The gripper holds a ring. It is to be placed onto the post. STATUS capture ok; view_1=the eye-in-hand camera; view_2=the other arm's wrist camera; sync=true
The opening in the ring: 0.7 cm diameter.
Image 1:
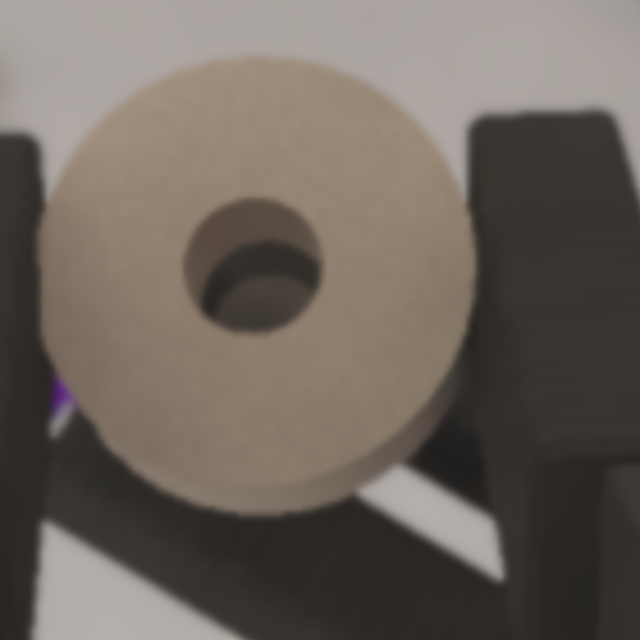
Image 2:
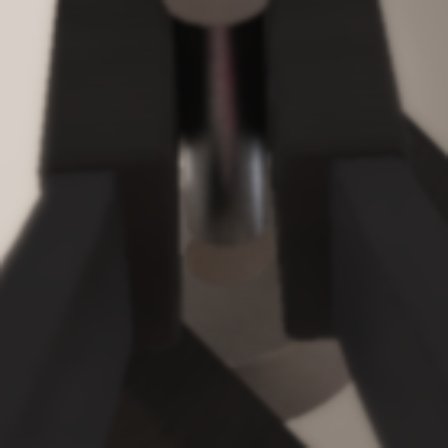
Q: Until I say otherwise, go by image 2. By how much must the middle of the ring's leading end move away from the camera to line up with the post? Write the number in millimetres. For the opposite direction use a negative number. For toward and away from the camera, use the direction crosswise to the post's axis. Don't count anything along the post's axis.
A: -0.2
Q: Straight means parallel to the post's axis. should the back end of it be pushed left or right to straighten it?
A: left
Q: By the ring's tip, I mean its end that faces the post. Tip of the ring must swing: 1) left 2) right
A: 2
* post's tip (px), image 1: (271, 331)
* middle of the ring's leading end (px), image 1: (266, 305)
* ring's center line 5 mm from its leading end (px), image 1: (258, 279)
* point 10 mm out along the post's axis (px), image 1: (269, 263)
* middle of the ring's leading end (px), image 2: (229, 251)
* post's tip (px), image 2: (227, 216)
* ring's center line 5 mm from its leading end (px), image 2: (240, 295)
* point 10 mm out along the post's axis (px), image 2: (231, 308)
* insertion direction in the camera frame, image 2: [-0.02, -0.81, -0.59]
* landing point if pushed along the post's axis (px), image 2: (228, 214)
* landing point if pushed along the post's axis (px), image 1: (267, 330)
